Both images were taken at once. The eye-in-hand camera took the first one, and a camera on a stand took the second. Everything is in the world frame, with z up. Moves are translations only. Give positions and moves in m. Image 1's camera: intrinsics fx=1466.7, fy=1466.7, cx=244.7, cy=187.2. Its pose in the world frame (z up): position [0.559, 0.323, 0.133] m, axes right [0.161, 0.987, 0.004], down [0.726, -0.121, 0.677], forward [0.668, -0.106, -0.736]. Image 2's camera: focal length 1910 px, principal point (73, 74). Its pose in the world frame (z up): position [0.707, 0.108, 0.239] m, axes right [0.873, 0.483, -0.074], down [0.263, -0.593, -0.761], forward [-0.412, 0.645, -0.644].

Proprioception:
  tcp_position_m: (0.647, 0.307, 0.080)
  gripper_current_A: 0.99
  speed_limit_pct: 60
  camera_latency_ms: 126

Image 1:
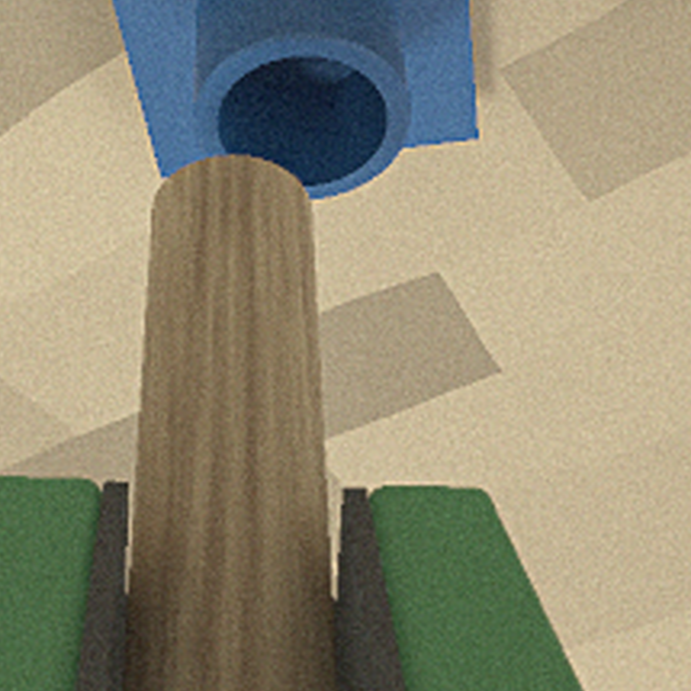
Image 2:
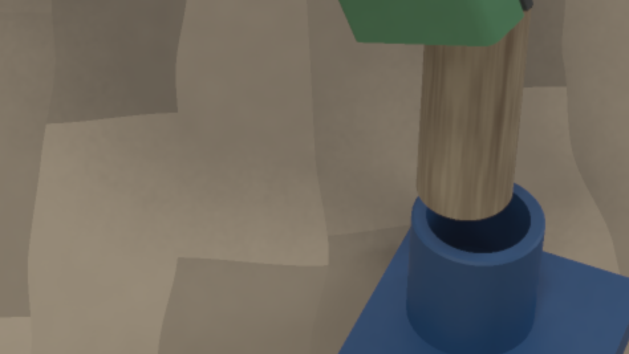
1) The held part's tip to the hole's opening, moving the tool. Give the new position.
(0.648, 0.313, 0.068)
